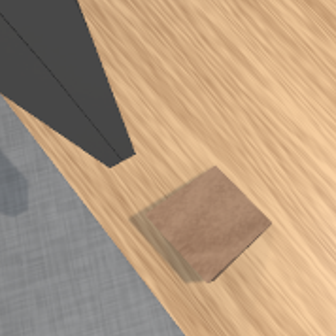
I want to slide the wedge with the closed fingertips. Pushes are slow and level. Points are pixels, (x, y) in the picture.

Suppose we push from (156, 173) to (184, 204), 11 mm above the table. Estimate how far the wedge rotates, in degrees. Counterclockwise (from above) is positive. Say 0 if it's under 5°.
0
